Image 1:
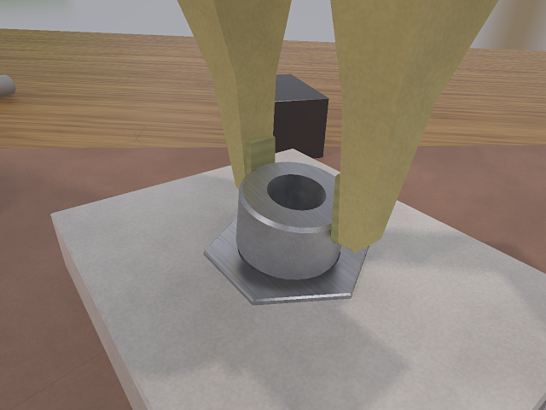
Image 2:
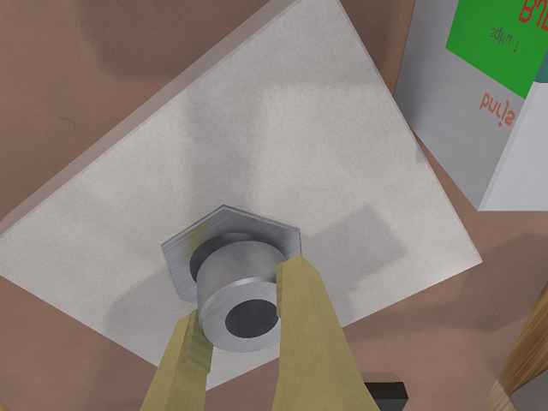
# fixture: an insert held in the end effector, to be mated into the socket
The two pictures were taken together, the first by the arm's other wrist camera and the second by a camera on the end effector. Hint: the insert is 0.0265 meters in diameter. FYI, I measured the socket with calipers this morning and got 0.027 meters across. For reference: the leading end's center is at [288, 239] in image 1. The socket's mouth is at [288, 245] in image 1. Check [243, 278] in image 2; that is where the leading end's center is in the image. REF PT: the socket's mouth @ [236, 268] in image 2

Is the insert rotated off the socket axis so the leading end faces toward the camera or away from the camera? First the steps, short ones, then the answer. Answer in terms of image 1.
If it were straight, the insert would be seen about 55° from end-on
It's seen about 47° from end-on
Its tail end leans 55 - 47 = 8° toward the camera, so its leading end points away from the camera
=> away
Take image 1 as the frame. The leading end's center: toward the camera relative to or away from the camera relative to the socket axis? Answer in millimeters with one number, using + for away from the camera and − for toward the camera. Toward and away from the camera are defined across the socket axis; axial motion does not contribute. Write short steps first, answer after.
Image 1: leading end at [288, 239], socket at [288, 245]
Image 2: leading end at [243, 278], socket at [236, 268]
Let g be the gap along the axis, d the offset away from image 1's camera, and s the offset to the right in image 1
s ≈ -0.3 mm
In image 1 it looks 1.7 mm out along the axis: 0.81 g + 0.59 d = 1.7
In image 2 it looks 2.1 mm across the axis (right is positive): -1.0 d + 0.02 s = 2.1
Solving: g = 3.6 mm, d = -2.1 mm
=> -2.1
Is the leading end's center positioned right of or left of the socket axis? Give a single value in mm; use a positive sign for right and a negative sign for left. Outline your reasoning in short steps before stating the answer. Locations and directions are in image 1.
Leading end at [288, 239], socket at [288, 245]
Gap along the axis ≈ 3.7 mm
Pushed straight in, it lands at [287, 250]
Its miss has a component of 1.1 px left
Scale that way ≈ 3.83 px/mm
Offset = 1.1 / 3.83 = 0.3 mm
=> -0.3
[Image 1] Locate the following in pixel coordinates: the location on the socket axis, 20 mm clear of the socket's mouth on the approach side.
[292, 177]
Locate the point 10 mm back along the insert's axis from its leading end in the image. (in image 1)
[293, 208]
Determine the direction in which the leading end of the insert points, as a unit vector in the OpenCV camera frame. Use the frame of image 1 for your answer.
[-0.10, 0.78, 0.62]
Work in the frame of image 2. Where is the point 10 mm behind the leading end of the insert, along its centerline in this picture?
[249, 304]
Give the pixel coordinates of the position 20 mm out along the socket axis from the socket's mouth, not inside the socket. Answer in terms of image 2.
[235, 326]
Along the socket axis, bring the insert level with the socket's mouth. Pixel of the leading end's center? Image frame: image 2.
[243, 269]
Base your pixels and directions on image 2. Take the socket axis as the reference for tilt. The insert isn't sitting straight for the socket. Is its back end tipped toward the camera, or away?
Toward
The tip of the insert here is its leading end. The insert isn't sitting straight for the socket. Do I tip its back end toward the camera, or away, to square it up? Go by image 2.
Away
